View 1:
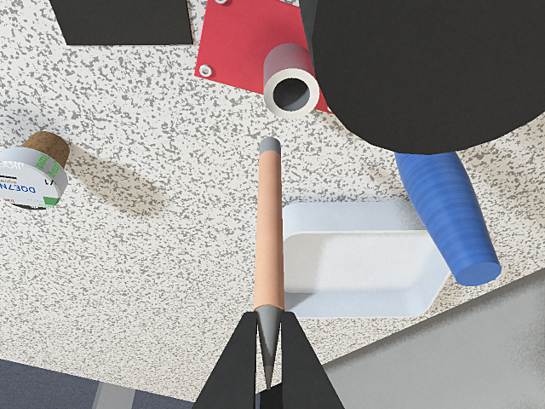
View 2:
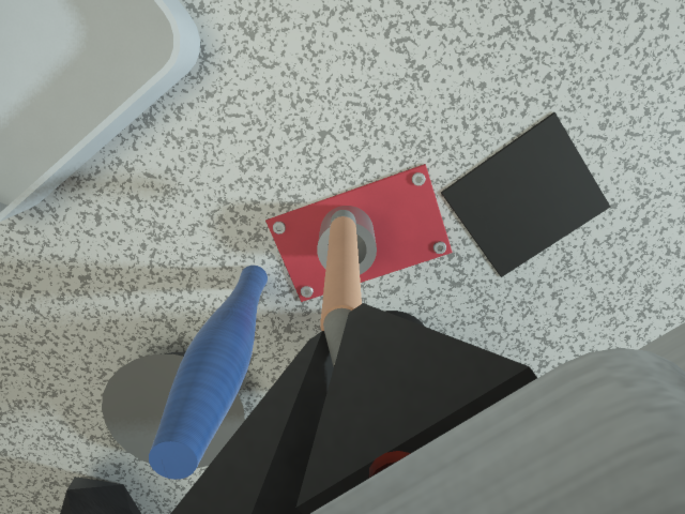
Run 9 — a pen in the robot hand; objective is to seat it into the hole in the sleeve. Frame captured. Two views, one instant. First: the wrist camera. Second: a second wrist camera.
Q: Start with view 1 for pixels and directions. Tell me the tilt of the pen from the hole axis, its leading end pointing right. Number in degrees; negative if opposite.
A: 1

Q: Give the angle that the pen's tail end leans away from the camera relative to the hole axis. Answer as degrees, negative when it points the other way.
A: 1

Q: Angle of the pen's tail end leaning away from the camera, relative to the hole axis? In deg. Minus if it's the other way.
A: 1

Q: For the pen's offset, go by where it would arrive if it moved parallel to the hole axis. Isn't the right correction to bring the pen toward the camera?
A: Yes

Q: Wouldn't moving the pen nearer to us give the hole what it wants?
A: Yes

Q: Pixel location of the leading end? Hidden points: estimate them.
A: (270, 144)

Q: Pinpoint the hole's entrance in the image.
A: (291, 95)

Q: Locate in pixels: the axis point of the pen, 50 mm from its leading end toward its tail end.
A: (269, 224)

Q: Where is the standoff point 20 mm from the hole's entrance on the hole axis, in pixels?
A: (293, 118)

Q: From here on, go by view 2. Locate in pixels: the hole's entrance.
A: (346, 250)

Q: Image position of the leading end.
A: (343, 221)

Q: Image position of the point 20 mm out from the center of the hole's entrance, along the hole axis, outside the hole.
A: (346, 267)

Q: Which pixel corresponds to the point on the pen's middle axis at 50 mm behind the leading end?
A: (342, 266)

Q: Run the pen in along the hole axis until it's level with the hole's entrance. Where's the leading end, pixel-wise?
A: (343, 209)

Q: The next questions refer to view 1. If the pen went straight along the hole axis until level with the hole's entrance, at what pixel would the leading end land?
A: (269, 124)

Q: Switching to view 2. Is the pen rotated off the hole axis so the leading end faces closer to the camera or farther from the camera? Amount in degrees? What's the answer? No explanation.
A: Farther, 1°
